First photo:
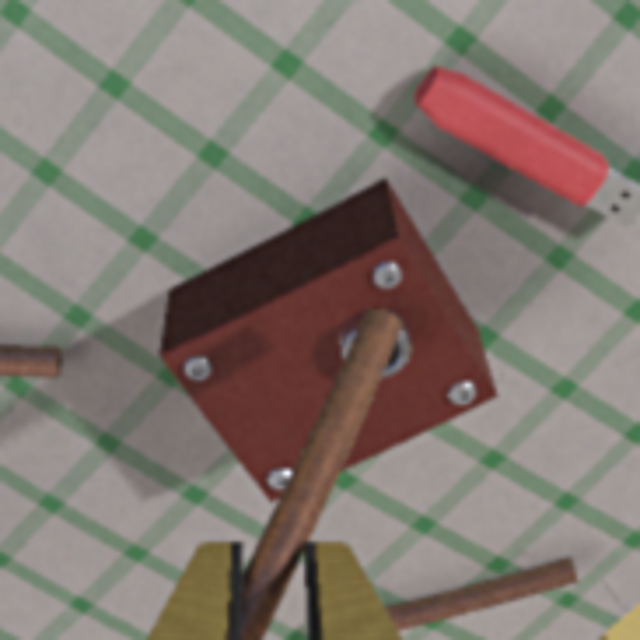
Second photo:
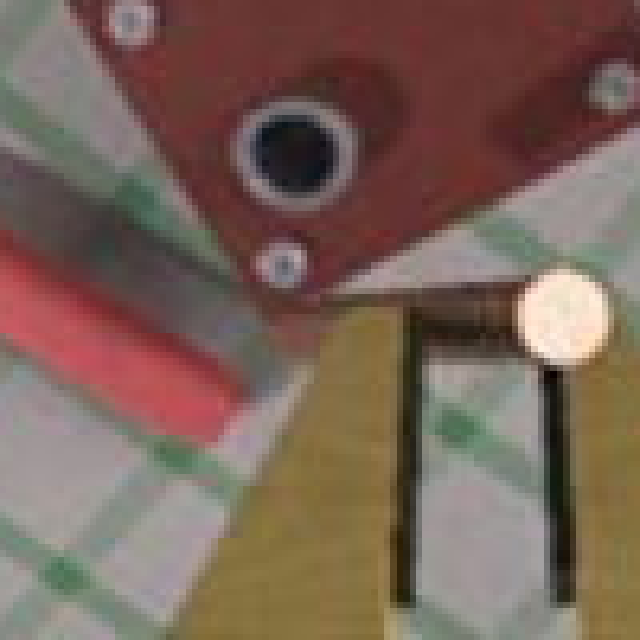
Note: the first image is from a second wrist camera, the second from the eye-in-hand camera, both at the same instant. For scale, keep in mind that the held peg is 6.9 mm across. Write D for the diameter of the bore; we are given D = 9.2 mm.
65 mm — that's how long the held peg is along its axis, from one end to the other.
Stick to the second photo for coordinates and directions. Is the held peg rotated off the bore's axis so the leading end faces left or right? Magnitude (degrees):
left, 17°
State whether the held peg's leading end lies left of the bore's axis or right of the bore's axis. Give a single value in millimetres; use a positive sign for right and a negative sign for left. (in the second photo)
4.1
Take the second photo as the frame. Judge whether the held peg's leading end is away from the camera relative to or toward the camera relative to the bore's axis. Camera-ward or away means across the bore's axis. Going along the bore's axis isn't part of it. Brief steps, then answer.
The second photo: leading end at (291, 330), bore at (294, 156)
The first photo: leading end at (382, 322), bore at (376, 351)
Let g be the gap along the axis, d the offset away from the second photo's camera, and s the offset to the right in the second photo
s ≈ 4.1 mm
In the second photo it looks 17.5 mm out along the axis: 0.3 g + 0.95 d - 0.03 s = 17.5
In the first photo it looks -4.9 mm out along the axis: 0.54 g - 0.77 d - 0.32 s = -4.9
Solving: g = 13.7 mm, d = 14.2 mm
=> away
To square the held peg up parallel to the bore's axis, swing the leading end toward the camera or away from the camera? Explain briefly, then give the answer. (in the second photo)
Leading end at (291, 330)
50 mm back along its center line: (486, 322)
If it were straight, that would be at (242, 545)
The difference has a component of 236.6 px toward the camera
At about 10.99 px/mm, that's 236.6 / 10.99 = 21.5 mm
Its back end leans asin(21.5 / 50) = 25° that way, so its leading end points away from the camera
=> toward
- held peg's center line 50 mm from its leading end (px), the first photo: (271, 568)
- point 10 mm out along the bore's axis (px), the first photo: (381, 381)
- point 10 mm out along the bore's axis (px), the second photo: (286, 184)
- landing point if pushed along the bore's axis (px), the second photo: (301, 285)
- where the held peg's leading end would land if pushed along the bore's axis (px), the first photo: (376, 283)
